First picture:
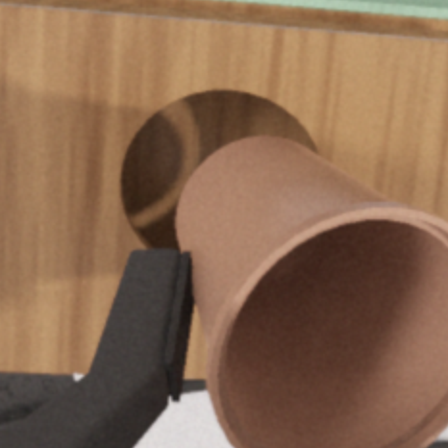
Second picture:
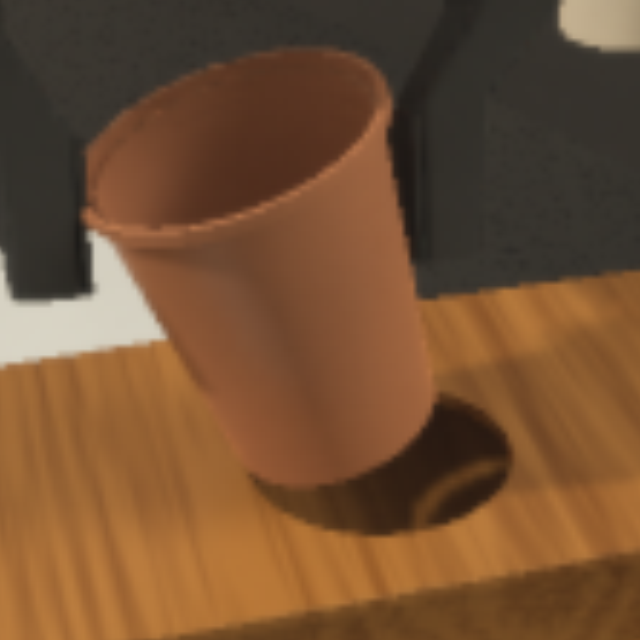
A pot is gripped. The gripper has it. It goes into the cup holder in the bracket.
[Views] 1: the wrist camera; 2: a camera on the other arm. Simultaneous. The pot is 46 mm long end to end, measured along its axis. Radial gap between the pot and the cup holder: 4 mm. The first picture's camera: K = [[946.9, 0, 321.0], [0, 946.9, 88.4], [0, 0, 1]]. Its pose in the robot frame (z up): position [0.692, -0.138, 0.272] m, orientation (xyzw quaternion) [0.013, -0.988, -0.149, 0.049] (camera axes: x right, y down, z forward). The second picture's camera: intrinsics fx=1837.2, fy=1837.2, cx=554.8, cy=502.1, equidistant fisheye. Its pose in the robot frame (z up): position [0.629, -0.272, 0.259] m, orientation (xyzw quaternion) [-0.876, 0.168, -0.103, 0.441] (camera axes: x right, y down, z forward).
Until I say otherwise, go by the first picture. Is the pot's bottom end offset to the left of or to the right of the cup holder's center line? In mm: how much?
Right, 5.9 mm
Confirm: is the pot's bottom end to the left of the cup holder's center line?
No
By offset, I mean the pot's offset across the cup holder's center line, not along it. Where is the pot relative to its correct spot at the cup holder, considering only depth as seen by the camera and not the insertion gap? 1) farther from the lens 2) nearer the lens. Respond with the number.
1
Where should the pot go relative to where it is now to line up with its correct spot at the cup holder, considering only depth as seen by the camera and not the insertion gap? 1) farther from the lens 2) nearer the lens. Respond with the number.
2
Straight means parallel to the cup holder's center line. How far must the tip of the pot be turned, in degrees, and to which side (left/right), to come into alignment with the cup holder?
16 degrees, right
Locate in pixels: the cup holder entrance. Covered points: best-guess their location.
(223, 186)
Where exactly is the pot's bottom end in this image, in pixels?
(256, 213)
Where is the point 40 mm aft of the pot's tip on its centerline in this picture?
(343, 327)
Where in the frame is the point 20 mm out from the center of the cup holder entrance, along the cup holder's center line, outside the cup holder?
(222, 235)
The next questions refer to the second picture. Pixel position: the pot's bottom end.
(334, 414)
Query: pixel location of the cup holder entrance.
(381, 455)
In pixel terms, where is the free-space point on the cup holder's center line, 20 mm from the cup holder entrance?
(378, 333)
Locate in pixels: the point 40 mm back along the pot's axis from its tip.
(242, 177)
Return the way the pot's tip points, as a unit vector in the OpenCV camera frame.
[0.21, 0.72, 0.66]
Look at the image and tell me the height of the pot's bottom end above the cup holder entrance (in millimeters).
6.9 mm
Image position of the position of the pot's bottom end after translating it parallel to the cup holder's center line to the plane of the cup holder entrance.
(335, 455)
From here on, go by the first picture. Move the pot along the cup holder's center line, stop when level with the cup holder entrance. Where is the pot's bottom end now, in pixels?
(255, 197)
